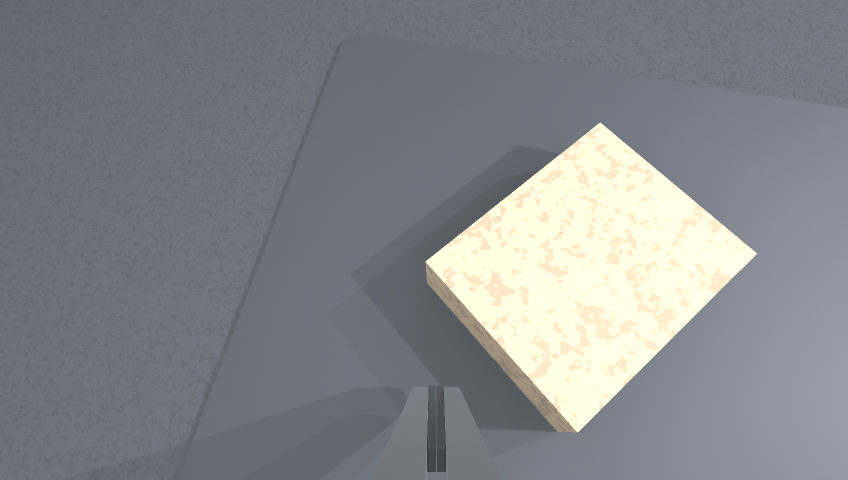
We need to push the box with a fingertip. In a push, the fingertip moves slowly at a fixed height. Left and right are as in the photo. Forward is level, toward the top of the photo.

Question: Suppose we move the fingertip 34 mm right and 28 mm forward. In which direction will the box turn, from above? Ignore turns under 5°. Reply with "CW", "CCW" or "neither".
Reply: neither

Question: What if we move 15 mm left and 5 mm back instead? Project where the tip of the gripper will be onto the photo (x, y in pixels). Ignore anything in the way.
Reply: (391, 411)

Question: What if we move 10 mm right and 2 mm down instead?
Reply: (466, 395)

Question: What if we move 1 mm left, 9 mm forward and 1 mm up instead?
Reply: (433, 369)
